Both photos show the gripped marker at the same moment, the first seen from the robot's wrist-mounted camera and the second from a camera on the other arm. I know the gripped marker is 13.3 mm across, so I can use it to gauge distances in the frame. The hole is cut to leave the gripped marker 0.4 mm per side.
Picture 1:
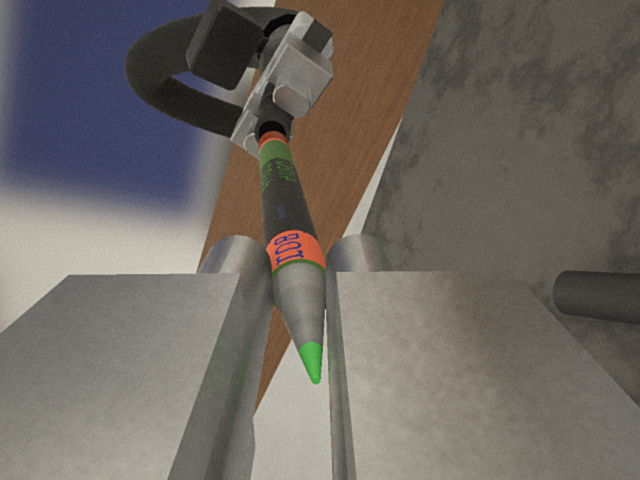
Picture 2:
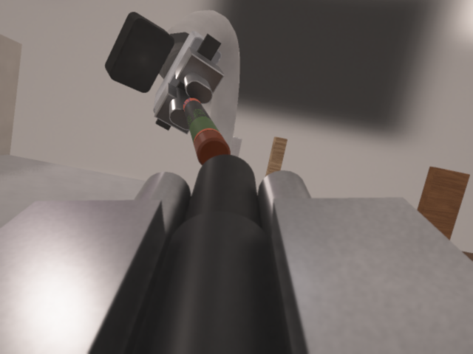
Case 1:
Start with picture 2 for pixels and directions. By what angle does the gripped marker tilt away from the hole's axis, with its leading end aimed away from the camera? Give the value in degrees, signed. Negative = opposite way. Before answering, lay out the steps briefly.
Leading end at [214, 154]
50 mm back along its center line: [201, 127]
If it were straight, that would be at [220, 125]
The difference has a component of 4.9 px further from the camera
At about 1.85 px/mm, that's 4.9 / 1.85 = 2.6 mm
Its rear end leans asin(2.6 / 50) = 3° that way, so its leading end points nearer to the camera
Answer: -3
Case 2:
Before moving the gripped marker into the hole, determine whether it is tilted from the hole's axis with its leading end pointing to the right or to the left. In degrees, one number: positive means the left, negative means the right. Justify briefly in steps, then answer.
Leading end at [214, 154]
50 mm back along its center line: [201, 127]
If it were straight, that would be at [220, 125]
The difference has a component of 17.9 px to the left
At about 1.89 px/mm, that's 17.9 / 1.89 = 9.5 mm
Its rear end leans asin(9.5 / 50) = 11° that way, so its leading end points to the right
Answer: -11
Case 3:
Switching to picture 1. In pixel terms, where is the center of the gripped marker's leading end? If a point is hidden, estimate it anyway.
[273, 145]
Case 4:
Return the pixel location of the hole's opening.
[272, 133]
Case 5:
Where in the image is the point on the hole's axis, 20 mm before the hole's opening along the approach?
[268, 149]
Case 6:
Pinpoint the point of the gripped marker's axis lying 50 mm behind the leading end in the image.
[279, 179]
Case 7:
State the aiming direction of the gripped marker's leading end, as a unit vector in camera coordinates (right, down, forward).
[-0.12, -0.44, 0.89]
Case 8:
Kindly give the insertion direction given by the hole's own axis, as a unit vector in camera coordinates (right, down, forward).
[0.00, -0.57, 0.82]
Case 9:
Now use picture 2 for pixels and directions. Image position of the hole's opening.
[226, 182]
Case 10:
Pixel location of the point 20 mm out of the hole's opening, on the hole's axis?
[227, 160]
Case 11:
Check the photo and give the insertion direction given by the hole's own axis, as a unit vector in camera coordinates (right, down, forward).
[-0.02, 0.39, -0.92]
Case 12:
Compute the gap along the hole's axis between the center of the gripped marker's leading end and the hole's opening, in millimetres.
26.7 mm
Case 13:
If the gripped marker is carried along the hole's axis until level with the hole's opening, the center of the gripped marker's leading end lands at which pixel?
[208, 181]
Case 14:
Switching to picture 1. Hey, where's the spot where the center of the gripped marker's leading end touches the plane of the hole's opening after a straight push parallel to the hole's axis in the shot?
[277, 125]
